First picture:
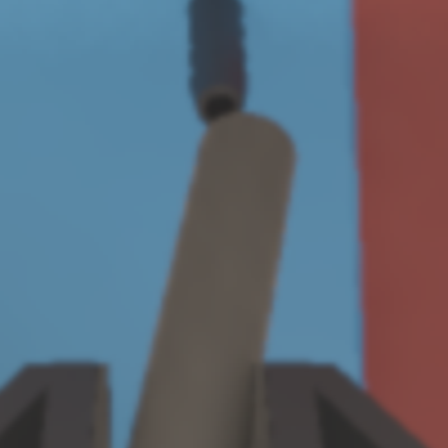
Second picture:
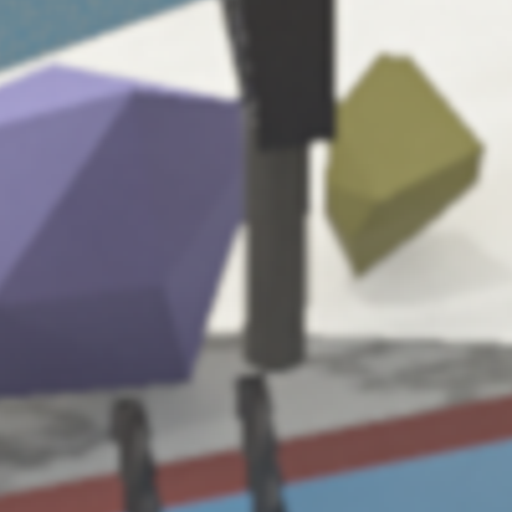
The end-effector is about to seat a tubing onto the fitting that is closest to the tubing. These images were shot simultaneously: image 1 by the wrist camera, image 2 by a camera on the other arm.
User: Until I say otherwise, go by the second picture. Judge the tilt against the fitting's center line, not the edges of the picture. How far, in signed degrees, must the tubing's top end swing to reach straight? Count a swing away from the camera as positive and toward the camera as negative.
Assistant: +7.9°
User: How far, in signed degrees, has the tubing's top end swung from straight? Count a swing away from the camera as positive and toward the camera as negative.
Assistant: -7.9°
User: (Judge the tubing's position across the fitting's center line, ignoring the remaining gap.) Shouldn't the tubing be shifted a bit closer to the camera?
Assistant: Yes
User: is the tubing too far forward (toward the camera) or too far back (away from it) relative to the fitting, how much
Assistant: too far back, 3 mm
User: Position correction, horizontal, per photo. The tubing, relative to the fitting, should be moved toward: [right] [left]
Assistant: Left
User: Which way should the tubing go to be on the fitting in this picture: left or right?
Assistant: left
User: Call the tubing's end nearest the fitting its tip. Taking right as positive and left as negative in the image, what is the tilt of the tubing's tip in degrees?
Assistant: -7.8°
